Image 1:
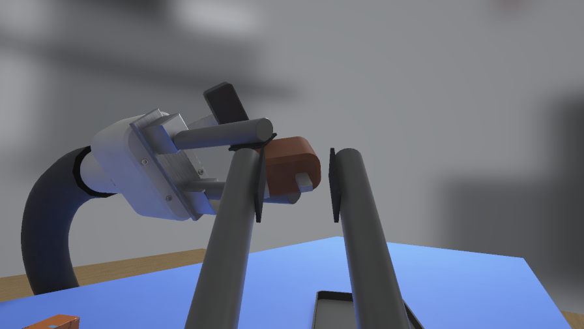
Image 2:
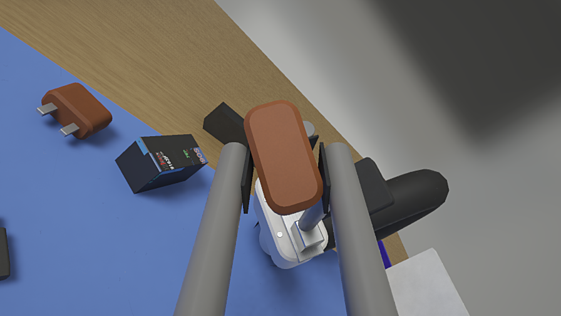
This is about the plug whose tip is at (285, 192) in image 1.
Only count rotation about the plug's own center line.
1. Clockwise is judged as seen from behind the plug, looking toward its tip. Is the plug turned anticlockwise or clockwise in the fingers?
Anticlockwise

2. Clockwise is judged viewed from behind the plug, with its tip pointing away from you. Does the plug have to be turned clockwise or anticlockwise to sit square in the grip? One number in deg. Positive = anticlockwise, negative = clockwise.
-17

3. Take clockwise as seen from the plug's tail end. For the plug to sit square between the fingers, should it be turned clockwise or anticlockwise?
Clockwise
